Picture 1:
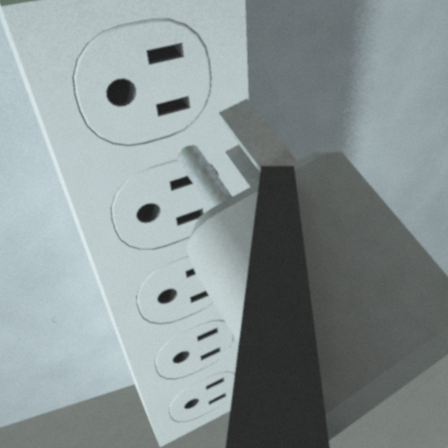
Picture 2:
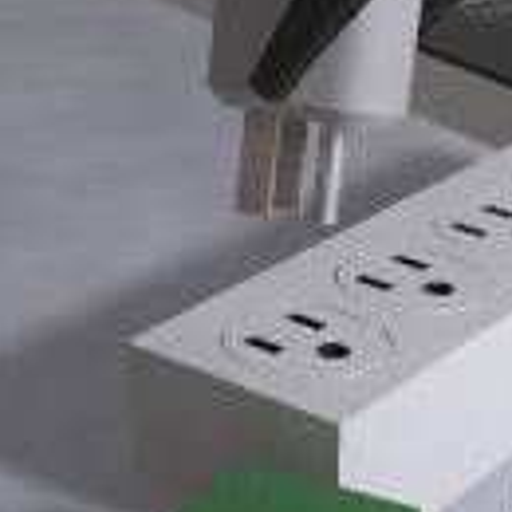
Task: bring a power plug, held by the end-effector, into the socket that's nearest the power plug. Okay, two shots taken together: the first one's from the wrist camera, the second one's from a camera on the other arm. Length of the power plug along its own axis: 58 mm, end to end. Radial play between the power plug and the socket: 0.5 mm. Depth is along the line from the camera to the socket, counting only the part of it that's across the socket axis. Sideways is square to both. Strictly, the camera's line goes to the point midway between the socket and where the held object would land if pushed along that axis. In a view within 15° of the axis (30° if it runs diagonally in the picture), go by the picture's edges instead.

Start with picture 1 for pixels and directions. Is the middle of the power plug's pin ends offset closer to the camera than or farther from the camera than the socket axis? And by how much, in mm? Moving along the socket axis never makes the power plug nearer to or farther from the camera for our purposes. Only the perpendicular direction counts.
farther, 5 mm
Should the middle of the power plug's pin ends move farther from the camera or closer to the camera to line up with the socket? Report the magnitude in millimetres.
closer, 5 mm
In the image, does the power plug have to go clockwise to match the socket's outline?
Yes.
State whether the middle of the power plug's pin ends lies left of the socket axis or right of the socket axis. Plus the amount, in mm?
right, 4 mm
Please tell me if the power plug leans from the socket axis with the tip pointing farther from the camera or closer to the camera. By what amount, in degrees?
closer, 17°
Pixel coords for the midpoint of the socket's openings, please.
(147, 86)
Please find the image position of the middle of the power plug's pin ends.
(212, 138)
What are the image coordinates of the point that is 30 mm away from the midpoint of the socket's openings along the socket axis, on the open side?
(202, 156)
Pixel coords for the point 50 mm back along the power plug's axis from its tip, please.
(365, 350)
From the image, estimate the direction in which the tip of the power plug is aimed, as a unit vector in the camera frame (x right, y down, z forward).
[-0.54, -0.75, 0.37]
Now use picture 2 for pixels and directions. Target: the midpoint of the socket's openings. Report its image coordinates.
(307, 341)
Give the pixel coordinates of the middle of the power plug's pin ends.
(293, 218)
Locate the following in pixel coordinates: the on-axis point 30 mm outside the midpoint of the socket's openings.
(310, 190)
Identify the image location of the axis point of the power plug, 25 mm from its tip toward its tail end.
(310, 78)
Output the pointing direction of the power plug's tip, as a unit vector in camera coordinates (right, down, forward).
[-0.16, 0.96, 0.24]
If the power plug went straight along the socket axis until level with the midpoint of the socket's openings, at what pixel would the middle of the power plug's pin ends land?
(292, 328)
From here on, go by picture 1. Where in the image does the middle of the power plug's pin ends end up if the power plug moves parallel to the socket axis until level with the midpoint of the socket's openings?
(172, 90)
